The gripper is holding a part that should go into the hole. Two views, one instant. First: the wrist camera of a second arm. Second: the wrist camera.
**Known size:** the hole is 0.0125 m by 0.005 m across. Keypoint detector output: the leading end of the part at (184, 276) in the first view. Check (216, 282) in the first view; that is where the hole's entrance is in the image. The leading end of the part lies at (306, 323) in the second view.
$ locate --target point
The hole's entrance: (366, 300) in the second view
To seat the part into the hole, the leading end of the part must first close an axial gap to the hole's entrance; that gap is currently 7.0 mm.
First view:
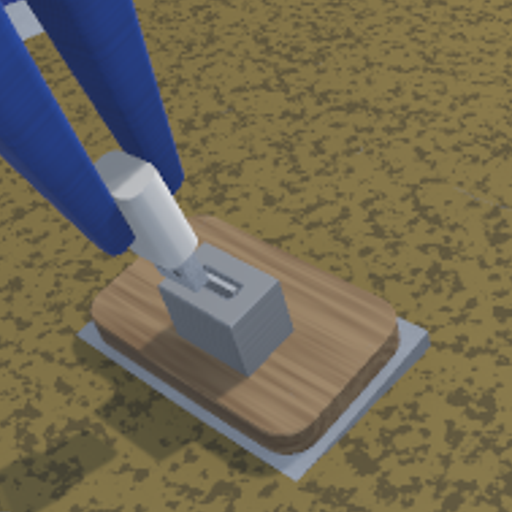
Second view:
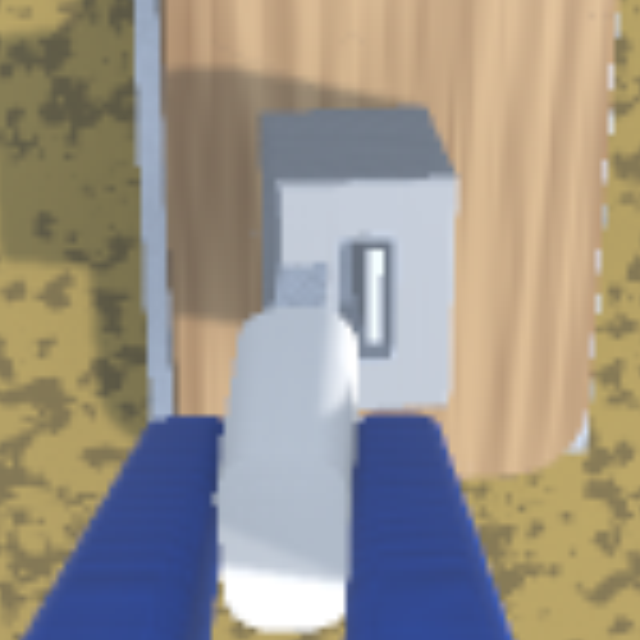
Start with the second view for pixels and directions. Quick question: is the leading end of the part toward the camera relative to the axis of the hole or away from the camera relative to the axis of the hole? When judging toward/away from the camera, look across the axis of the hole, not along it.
Toward
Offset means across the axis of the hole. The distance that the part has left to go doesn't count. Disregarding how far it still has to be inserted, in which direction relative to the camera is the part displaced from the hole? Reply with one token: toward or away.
toward
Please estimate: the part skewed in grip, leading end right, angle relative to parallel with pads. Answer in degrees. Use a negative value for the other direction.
0.0
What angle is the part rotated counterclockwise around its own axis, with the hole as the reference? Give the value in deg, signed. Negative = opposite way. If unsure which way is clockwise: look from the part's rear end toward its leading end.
2.2
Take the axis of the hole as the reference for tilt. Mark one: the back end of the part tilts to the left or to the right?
left
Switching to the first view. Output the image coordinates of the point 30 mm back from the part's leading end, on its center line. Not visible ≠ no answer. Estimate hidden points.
(130, 191)
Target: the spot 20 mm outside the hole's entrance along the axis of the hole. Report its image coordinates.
(193, 220)
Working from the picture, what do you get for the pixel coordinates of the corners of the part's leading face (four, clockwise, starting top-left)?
(172, 260), (210, 278), (198, 294), (160, 274)
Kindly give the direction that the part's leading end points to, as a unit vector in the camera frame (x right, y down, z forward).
[0.29, 0.65, 0.70]
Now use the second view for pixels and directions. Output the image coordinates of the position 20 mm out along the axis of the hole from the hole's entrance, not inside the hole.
(397, 406)
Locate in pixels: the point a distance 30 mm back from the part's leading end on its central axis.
(288, 505)
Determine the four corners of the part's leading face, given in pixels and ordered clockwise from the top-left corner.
(278, 263), (329, 262), (334, 381), (284, 382)
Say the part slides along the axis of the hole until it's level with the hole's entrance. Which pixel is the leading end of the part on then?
(298, 289)
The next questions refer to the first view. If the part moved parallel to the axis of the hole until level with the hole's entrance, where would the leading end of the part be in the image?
(193, 297)
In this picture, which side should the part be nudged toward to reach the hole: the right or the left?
It should be nudged toward the right.
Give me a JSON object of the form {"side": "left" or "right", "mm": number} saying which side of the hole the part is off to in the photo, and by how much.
{"side": "left", "mm": 6.2}
